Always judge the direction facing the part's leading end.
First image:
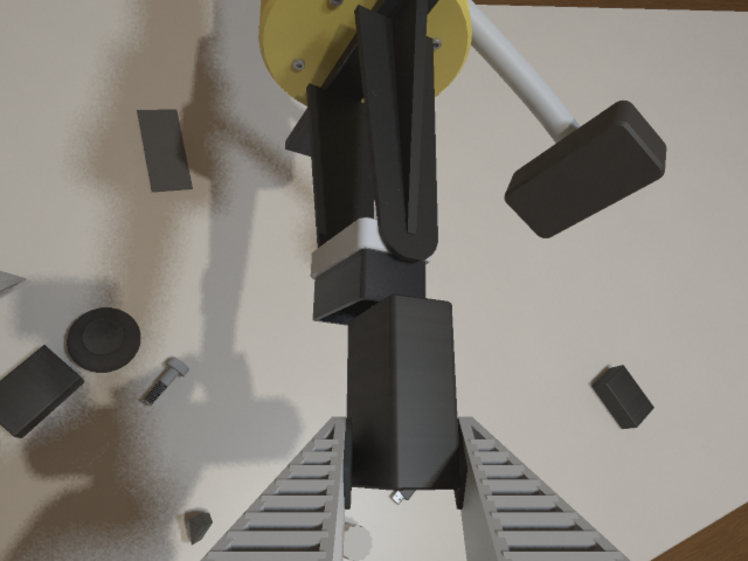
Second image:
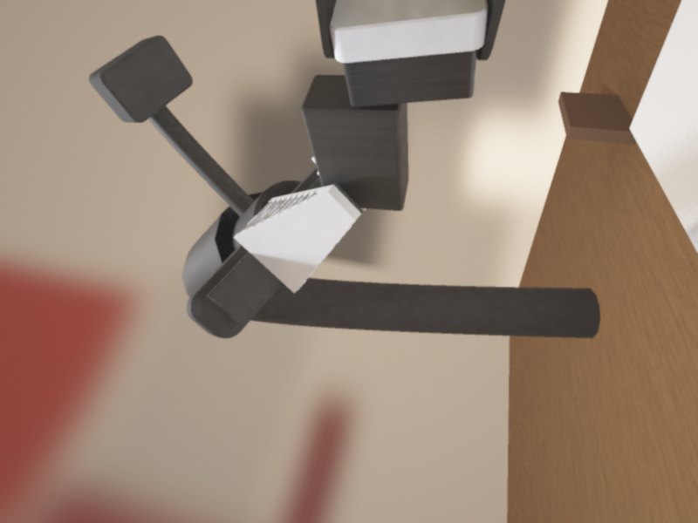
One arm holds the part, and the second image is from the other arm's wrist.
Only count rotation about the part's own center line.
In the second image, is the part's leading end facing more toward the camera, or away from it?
toward
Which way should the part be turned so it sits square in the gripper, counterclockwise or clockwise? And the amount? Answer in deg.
clockwise, 24°
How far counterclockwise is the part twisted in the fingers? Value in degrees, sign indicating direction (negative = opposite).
24
